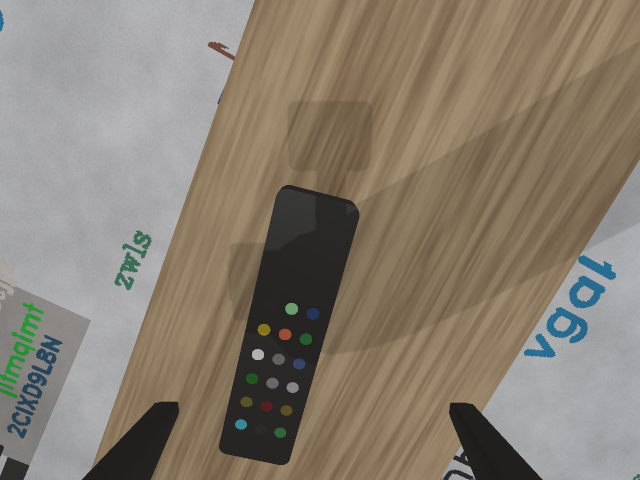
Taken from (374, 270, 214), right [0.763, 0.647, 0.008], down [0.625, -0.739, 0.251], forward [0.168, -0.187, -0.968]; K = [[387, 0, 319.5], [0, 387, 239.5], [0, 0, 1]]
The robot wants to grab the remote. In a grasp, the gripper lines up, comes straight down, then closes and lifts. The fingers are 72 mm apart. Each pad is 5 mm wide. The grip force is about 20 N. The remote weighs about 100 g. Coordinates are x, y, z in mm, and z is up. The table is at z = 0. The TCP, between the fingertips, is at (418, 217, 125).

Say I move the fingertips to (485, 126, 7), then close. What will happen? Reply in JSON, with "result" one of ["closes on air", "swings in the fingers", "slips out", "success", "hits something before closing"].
{"result": "hits something before closing"}

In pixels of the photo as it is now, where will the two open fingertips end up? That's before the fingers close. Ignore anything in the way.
(246, 435) and (360, 436)
